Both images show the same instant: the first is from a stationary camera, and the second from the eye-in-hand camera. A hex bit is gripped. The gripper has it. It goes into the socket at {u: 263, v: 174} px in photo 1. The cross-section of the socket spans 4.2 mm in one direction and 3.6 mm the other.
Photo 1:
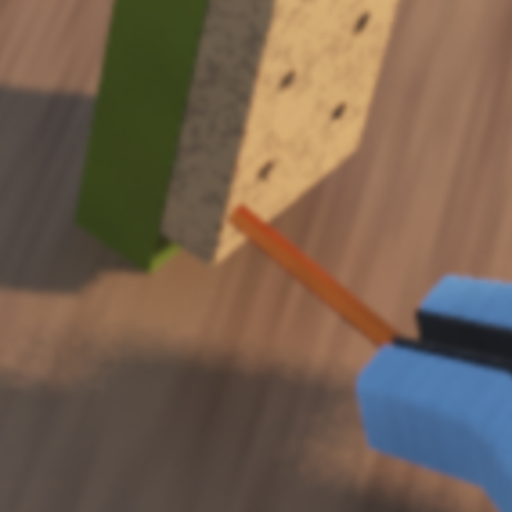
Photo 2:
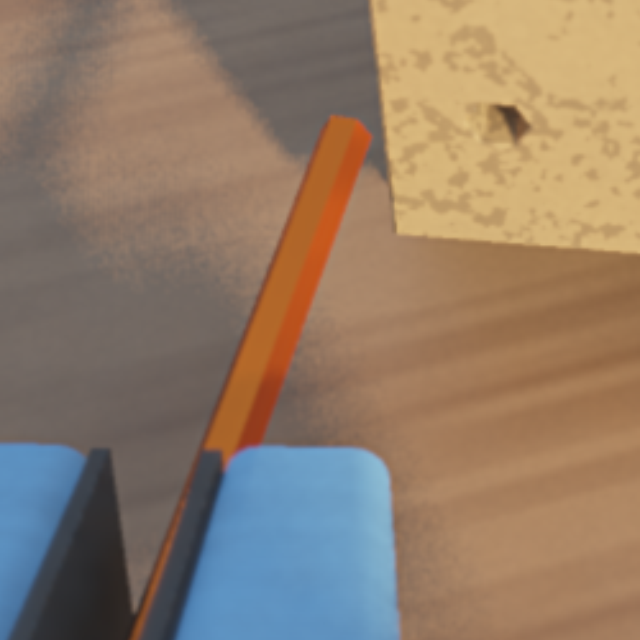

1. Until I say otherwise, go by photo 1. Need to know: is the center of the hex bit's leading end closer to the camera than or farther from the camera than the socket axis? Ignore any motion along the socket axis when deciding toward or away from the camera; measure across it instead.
Closer
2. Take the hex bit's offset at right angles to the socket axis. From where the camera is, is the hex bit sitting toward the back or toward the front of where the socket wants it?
front
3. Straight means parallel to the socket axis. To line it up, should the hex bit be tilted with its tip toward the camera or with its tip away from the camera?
Tilt it 3° with its tip toward the camera.
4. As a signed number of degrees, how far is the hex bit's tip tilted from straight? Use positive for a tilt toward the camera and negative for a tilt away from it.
-3°
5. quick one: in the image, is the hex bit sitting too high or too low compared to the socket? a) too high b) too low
b
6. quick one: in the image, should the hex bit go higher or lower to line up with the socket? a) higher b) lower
a
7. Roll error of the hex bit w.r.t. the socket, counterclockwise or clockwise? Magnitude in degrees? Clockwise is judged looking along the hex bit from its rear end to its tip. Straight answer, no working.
0°
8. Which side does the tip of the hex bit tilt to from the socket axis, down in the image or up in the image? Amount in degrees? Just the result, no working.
6° up
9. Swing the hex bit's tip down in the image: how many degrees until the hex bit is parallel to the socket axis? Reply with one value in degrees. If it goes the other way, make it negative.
6
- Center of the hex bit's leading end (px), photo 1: [235, 213]
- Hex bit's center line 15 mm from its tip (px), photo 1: [323, 286]
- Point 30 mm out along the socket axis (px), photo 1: [459, 300]
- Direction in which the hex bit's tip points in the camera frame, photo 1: [-0.63, -0.56, 0.53]
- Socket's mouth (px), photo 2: [498, 125]
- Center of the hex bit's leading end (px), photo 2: [347, 130]
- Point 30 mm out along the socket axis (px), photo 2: [431, 535]
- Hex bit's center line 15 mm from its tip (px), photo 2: [276, 321]
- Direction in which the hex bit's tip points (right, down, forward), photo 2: [0.19, -0.80, 0.57]
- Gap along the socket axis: 2.2 mm
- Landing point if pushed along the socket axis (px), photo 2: [353, 104]
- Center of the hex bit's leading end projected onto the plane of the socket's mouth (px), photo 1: [221, 203]
